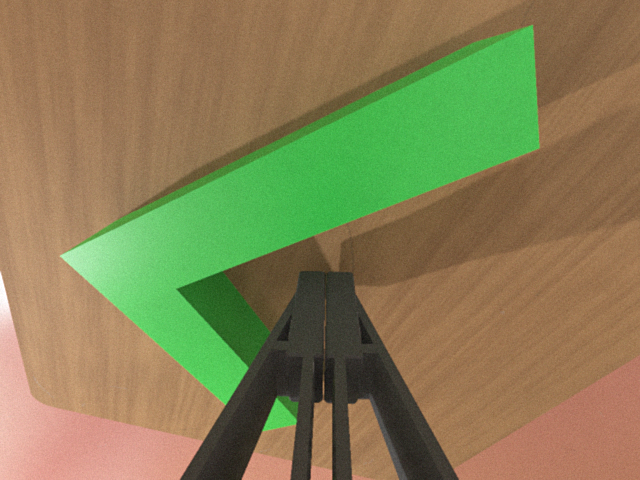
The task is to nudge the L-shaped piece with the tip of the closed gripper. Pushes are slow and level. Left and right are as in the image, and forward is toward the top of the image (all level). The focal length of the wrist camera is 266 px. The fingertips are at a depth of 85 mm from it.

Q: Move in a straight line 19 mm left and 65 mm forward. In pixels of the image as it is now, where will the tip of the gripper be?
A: [232, 39]

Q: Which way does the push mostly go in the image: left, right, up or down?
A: up

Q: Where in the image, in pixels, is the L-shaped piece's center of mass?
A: [253, 272]

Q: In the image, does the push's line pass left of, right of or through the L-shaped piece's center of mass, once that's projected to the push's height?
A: Right of it

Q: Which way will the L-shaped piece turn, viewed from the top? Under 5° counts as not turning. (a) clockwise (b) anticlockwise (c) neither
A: b

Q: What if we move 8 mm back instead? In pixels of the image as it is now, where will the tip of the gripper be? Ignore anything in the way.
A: [325, 310]

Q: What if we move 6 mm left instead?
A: [308, 292]
